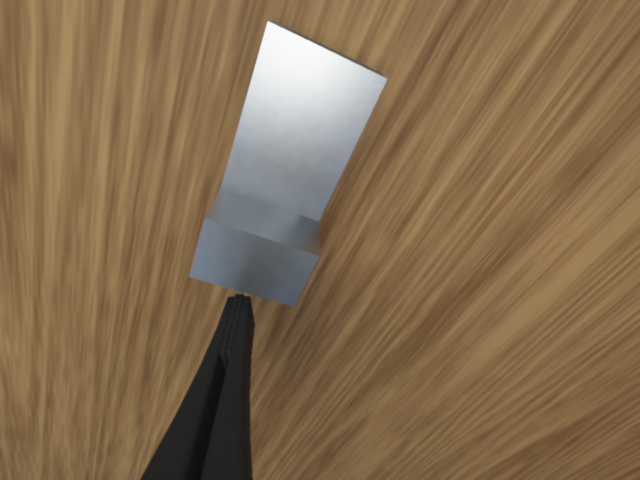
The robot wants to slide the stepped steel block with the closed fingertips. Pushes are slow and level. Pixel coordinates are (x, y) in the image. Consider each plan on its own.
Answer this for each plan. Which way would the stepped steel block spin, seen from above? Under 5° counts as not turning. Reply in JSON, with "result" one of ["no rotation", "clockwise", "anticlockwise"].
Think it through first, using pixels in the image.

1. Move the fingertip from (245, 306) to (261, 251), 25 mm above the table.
Center of mass: (277, 189)
Looking along the push, its line passes 1 mm right of the center of mass.
That leaves almost no lever to turn it.
Answer: {"result": "no rotation"}

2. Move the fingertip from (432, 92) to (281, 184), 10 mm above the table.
Center of mass: (277, 189)
Looking along the push, its line passes 1 mm left of the center of mass.
The fingertip meets that side 55° from head-on, so it slides along it, and the force ends up right of the center of mass.
That turns it counterclockwise.
Answer: {"result": "anticlockwise"}

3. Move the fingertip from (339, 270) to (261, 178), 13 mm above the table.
Center of mass: (277, 189)
Looking along the push, its line passes 2 mm left of the center of mass.
The fingertip meets that side 33° from head-on, so it slides along it, and the force ends up left of the center of mass.
That turns it clockwise.
Answer: {"result": "clockwise"}
